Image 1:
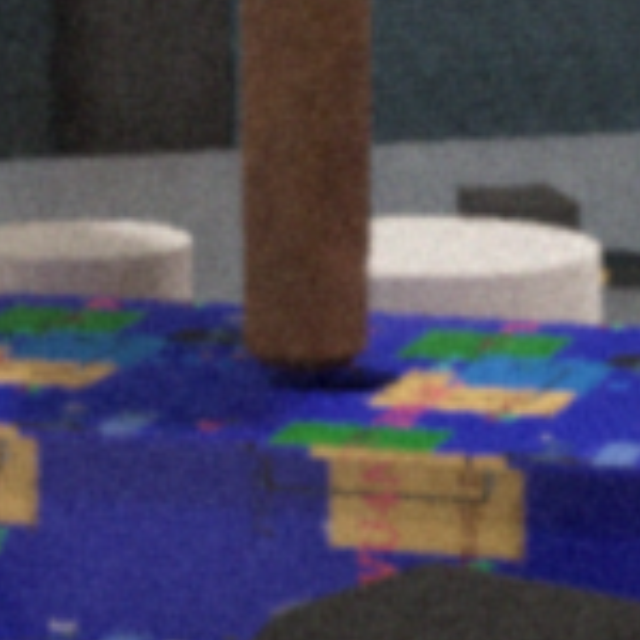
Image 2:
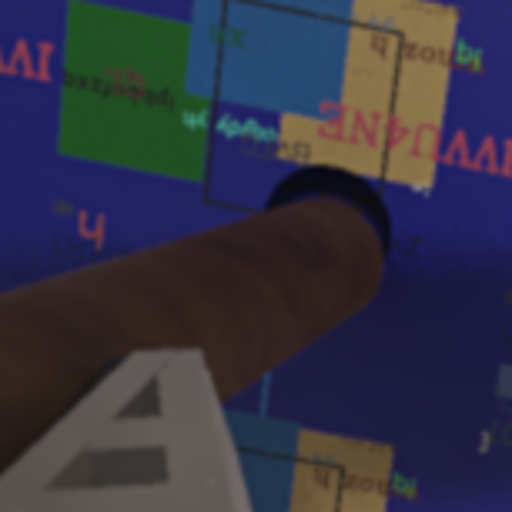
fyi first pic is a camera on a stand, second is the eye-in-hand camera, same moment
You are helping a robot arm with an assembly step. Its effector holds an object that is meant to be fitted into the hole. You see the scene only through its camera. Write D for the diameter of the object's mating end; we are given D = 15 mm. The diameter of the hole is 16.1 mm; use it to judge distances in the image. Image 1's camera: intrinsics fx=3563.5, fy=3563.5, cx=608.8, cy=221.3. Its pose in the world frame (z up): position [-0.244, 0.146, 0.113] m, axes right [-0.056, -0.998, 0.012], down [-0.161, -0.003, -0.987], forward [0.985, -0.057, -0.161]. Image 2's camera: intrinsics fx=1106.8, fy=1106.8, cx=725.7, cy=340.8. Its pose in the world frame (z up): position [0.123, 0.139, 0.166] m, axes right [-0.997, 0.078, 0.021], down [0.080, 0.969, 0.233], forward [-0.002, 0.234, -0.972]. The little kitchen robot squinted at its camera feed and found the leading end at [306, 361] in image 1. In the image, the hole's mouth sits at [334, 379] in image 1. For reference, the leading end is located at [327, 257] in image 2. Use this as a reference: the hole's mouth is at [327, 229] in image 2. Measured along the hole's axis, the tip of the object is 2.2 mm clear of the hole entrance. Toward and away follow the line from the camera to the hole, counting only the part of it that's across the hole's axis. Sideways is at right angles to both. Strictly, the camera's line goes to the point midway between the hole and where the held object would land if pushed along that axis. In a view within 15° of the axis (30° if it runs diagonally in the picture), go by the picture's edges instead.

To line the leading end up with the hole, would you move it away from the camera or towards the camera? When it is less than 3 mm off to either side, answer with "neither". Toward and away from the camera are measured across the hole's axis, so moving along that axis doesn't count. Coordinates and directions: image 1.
neither
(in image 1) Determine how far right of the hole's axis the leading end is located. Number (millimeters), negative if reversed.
-3.3
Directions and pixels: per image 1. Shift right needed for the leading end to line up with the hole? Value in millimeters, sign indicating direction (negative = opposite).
3.3
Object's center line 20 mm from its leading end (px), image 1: [306, 194]
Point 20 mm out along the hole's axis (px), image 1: [334, 213]
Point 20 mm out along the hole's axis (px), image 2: [266, 253]
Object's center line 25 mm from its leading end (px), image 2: [246, 296]
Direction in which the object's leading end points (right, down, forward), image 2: [-0.02, -0.23, 0.97]
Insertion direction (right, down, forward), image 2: [-0.02, -0.23, 0.97]
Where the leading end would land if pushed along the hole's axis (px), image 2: [333, 254]
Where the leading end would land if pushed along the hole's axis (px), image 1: [306, 379]
